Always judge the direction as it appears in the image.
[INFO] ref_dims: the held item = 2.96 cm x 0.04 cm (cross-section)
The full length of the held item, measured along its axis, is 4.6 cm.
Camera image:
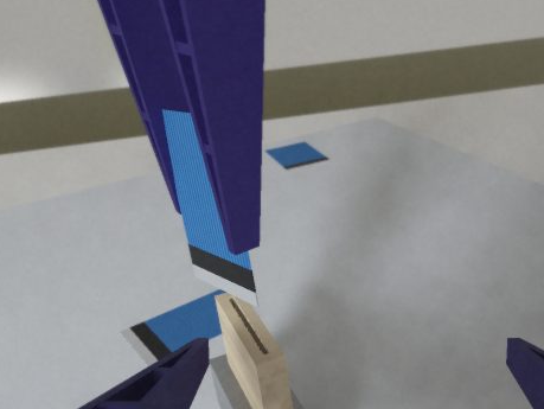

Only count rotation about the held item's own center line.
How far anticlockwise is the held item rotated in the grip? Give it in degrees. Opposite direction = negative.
+7
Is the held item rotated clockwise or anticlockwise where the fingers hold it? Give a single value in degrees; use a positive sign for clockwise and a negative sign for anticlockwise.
-7
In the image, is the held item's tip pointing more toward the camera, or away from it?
away
